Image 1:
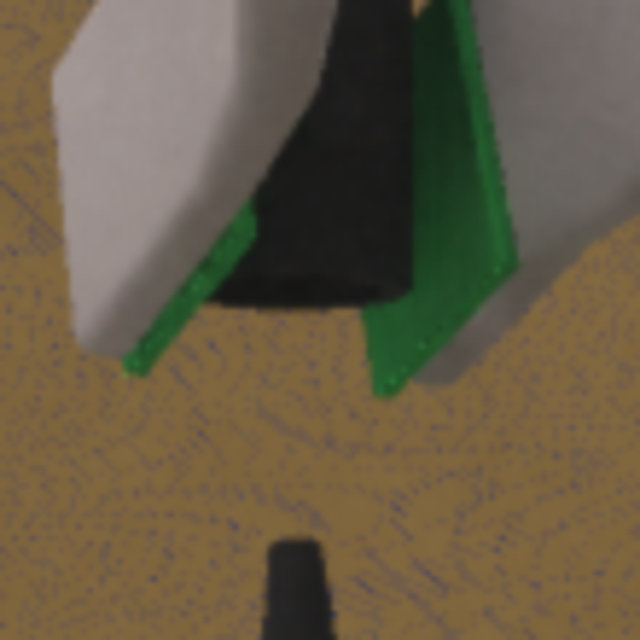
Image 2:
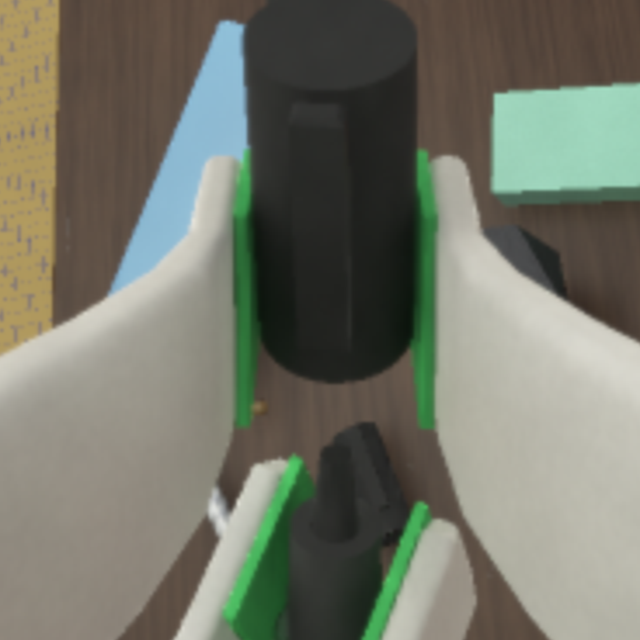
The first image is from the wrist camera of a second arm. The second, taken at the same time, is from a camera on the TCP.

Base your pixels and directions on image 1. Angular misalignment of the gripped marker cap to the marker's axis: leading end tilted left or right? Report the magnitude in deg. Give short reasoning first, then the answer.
Leading end at (287, 292)
10 mm back along its center line: (289, 107)
If it were straight, that would be at (280, 115)
The difference has a component of 9.0 px right
At about 18.64 px/mm, that's 9.0 / 18.64 = 0.5 mm
Its tail end leans asin(0.5 / 10) = 3° that way, so its leading end points left
So: left, 3 degrees
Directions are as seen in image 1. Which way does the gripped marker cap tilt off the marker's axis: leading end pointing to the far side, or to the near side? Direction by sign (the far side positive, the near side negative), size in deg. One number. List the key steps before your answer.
Leading end at (287, 292)
10 mm back along its center line: (289, 107)
If it were straight, that would be at (280, 115)
The difference has a component of 10.6 px to the near side
At about 6.96 px/mm, that's 10.6 / 6.96 = 1.5 mm
Its tail end leans asin(1.5 / 10) = 9° that way, so its leading end points to the far side
So: 9
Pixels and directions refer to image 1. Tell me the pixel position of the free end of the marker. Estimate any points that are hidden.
(295, 544)
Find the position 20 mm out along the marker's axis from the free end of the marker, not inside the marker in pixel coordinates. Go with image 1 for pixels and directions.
(281, 176)
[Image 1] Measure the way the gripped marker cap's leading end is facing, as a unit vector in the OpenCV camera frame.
[-0.01, 0.98, -0.20]
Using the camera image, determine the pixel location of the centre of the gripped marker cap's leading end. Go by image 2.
(336, 325)
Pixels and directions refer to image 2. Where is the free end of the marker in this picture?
(335, 453)
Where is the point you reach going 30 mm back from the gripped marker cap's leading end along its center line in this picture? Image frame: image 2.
(329, 37)
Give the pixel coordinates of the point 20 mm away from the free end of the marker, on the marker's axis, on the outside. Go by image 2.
(336, 260)
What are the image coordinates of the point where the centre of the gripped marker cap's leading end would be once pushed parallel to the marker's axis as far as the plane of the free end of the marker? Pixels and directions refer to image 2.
(336, 454)
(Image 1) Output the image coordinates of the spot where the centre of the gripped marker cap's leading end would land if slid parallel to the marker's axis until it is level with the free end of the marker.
(297, 544)
